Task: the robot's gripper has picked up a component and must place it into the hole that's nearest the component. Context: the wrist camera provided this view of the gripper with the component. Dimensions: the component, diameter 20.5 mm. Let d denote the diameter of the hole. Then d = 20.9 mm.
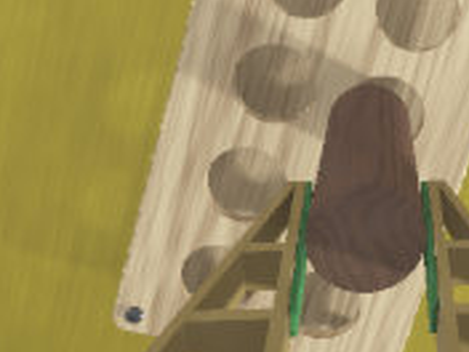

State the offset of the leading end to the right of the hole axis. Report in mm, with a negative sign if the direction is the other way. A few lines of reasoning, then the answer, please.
Leading end at (369, 123), hole at (384, 115)
Gap along the axis ≈ 1.6 mm
Pushed straight in, it lands at (369, 120)
Its miss has a component of 14.1 px left
Scale that way ≈ 3.95 px/mm
Offset = 14.1 / 3.95 = 3.6 mm
Final answer: -3.6
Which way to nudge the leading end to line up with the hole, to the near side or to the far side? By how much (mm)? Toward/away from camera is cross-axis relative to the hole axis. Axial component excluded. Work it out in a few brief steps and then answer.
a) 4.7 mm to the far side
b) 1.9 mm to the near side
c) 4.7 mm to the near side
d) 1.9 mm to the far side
Leading end at (369, 123), hole at (384, 115)
Gap along the axis ≈ 1.6 mm
Pushed straight in, it lands at (369, 120)
Its miss has a component of 7.0 px to the far side
Scale that way ≈ 3.73 px/mm
Offset = 7.0 / 3.73 = 1.9 mm
Final answer: b
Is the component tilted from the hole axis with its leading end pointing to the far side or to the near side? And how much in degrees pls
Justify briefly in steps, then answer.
If it were straight, the component would be seen about 20° from end-on
It's seen about 20° from end-on
Its back end leans 20 - 20 = 0°
Final answer: 0 degrees
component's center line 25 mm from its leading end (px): (368, 162)
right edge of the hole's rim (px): (424, 118)
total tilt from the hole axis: 2 degrees
